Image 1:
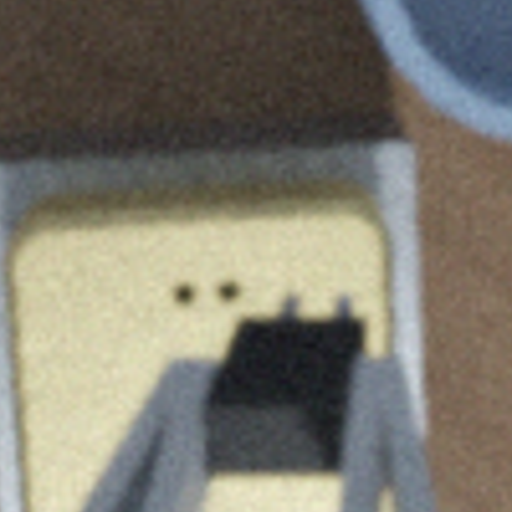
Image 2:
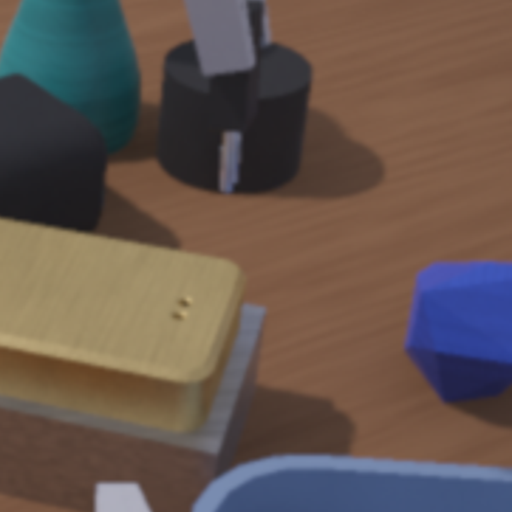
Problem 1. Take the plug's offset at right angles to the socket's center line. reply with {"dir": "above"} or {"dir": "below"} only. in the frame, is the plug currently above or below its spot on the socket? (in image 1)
{"dir": "above"}
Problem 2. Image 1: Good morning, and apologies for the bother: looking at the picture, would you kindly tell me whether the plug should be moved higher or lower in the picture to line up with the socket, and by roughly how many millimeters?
Lower, by 6 mm
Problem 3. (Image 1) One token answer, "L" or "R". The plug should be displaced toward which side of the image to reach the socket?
L
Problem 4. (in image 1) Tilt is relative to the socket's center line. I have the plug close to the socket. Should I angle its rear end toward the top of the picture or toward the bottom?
Top
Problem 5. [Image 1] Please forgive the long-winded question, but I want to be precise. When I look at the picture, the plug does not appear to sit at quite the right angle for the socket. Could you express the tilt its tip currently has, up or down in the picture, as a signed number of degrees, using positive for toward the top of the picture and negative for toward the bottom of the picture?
+4°
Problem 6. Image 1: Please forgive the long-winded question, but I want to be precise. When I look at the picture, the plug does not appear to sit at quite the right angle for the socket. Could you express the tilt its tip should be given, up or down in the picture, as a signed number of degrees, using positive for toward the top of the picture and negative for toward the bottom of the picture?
-4°
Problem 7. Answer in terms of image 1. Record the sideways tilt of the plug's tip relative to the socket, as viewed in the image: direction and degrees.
Right, 9°
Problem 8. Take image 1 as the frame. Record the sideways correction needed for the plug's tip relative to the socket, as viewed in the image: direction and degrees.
Left, 9°
